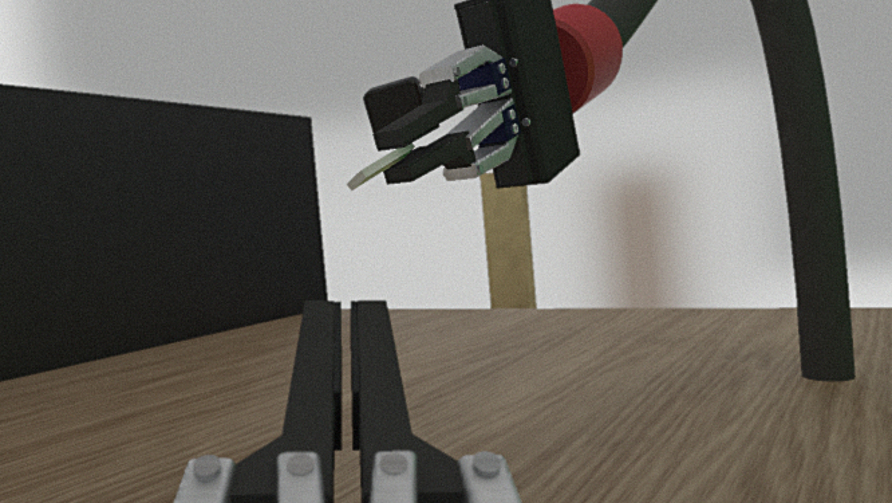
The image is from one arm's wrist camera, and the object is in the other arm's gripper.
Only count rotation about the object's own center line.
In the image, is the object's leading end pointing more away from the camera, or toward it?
Toward
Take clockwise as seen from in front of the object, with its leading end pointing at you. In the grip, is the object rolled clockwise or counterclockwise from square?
Counterclockwise
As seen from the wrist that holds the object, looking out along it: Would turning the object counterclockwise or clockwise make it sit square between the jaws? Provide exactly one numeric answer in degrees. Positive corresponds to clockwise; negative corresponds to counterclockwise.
-28.1
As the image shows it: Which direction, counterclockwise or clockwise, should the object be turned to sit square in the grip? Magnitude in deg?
Clockwise, 28.1°
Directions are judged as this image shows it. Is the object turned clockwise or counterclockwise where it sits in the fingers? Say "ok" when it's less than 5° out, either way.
Counterclockwise
